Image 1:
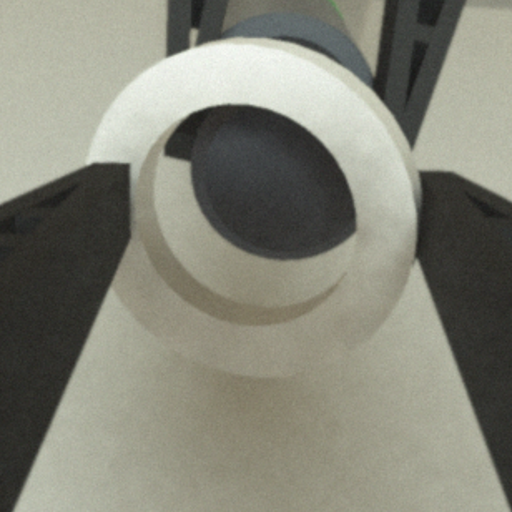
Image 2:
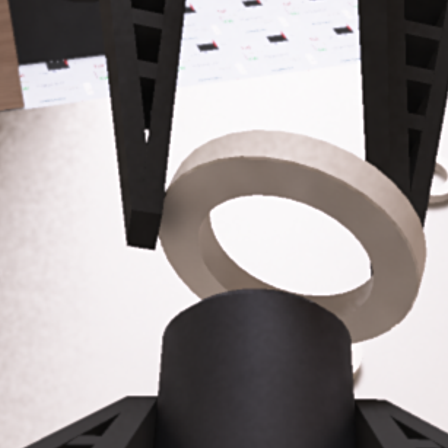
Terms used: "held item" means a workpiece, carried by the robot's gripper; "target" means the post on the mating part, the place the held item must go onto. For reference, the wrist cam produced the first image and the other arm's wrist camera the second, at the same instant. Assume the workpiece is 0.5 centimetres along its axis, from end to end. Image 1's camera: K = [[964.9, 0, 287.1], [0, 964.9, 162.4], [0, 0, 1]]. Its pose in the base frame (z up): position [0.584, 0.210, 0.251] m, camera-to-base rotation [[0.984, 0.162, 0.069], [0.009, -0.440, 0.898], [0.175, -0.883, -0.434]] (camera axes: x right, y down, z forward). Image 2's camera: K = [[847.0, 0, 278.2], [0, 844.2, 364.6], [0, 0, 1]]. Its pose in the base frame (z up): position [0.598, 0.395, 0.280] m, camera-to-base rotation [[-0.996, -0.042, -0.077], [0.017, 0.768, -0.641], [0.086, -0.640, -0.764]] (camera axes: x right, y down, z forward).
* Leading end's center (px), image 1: [257, 203]
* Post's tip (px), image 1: [287, 175]
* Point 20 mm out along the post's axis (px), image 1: [291, 229]
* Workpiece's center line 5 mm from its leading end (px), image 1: [243, 217]
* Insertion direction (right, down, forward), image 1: [-0.02, -0.28, 0.96]
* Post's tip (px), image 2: [257, 333]
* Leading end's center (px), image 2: [284, 263]
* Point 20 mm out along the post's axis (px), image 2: [258, 216]
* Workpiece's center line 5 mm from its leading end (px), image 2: [293, 238]
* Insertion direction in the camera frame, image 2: [0.00, 0.87, -0.50]
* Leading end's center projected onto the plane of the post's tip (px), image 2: [284, 336]
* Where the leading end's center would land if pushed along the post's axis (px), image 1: [257, 173]
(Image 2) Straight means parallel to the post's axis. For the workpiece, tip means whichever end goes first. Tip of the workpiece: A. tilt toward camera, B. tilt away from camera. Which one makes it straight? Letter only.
B
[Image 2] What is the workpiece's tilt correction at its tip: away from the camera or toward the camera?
The tip needs 4° away from the camera.
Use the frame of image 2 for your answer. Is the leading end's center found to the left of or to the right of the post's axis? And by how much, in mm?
3.7 mm right
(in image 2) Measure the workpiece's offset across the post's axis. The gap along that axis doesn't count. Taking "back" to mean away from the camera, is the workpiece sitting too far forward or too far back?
too far back
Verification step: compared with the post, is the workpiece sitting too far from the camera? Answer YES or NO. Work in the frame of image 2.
YES
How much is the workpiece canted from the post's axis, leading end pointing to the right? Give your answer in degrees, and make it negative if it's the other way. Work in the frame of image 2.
-17
